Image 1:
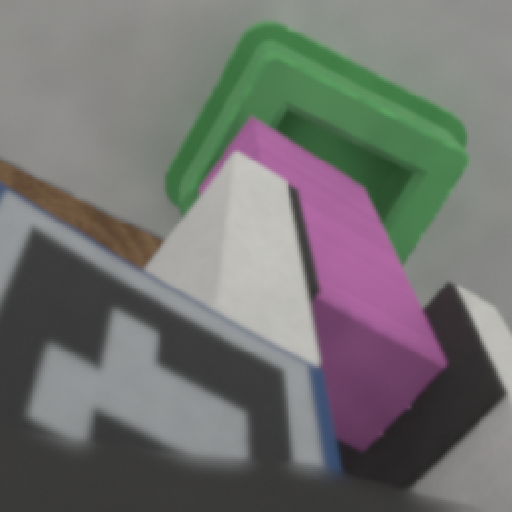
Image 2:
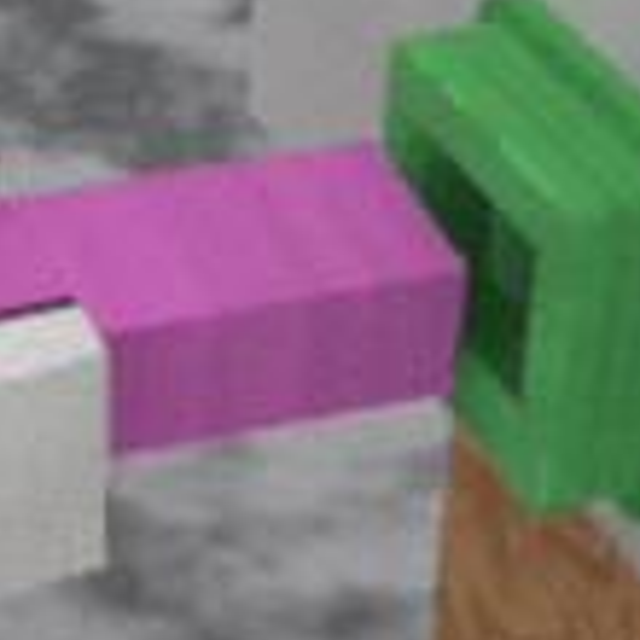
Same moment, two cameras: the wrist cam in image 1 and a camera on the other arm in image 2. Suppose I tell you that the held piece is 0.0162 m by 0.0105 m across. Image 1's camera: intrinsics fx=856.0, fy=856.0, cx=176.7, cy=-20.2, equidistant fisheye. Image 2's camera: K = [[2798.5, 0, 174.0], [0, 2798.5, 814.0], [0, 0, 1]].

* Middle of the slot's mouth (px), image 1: [327, 188]
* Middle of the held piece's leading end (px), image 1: [282, 187]
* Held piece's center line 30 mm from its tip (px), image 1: [316, 324]
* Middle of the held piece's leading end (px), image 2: [412, 264]
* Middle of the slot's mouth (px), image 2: [462, 272]
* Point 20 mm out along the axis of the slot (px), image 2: [189, 321]
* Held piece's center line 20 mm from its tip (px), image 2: [144, 312]
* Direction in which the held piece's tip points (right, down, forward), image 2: [0.94, -0.22, 0.28]
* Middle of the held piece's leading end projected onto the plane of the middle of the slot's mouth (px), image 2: [428, 261]
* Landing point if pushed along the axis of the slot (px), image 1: [281, 183]
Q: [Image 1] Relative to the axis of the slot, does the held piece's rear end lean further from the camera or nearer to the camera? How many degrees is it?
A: 0°
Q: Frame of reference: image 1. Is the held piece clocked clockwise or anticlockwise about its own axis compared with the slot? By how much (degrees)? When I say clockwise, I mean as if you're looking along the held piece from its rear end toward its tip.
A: Clockwise, 6°
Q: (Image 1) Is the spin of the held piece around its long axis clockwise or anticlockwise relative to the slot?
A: Clockwise
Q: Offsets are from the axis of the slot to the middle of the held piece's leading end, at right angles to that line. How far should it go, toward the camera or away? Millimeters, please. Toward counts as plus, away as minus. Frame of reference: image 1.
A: -2.4 mm
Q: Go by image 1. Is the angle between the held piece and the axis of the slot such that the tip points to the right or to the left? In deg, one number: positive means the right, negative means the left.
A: 0
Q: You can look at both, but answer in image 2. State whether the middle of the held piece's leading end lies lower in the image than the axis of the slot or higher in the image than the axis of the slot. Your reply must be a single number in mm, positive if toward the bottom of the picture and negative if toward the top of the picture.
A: -1.1
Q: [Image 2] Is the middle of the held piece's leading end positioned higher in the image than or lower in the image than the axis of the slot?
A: Higher
